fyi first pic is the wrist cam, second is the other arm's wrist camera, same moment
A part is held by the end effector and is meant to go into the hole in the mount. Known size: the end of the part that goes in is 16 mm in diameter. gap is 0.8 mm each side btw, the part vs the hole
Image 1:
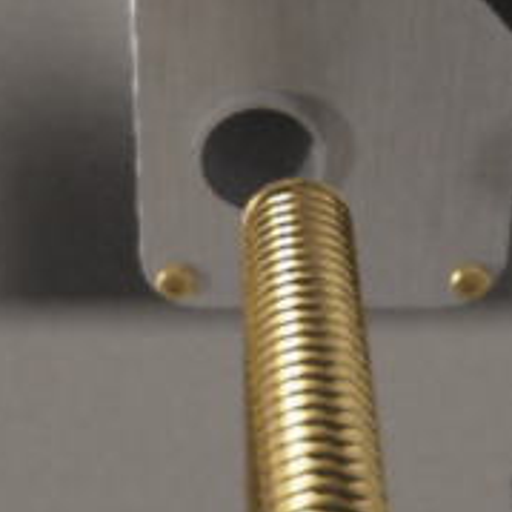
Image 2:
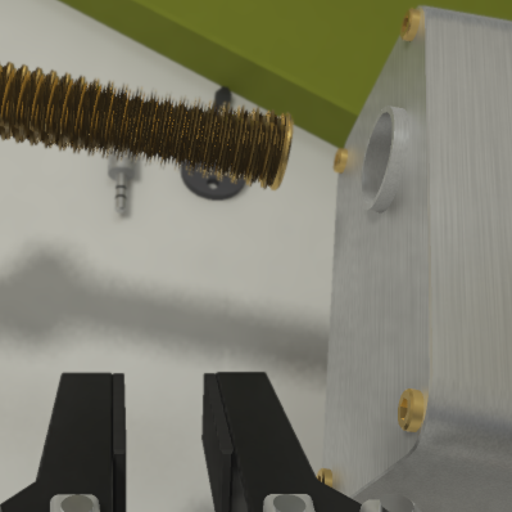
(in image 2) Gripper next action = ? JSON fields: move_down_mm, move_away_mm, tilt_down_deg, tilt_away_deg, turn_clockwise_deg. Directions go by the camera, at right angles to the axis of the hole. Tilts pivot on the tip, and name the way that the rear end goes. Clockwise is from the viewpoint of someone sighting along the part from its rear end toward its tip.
{"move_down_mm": -2.2, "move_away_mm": -4.6, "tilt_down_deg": 0, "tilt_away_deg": 0, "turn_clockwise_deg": 0}

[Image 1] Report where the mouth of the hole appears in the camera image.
(259,160)

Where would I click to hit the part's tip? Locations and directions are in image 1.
(296,223)

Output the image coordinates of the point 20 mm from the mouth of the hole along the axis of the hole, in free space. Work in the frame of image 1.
(262,230)

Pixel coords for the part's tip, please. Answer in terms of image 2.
(284,152)

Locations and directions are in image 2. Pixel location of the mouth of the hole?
(376,158)

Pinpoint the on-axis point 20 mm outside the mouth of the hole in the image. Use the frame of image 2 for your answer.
(271,138)

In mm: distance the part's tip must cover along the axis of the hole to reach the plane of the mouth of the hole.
17 mm

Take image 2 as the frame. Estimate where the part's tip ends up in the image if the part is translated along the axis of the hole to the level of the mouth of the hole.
(368,168)

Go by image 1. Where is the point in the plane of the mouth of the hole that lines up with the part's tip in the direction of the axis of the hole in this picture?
(292,166)

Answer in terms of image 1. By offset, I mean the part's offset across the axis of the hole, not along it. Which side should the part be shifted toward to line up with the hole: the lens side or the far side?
the lens side
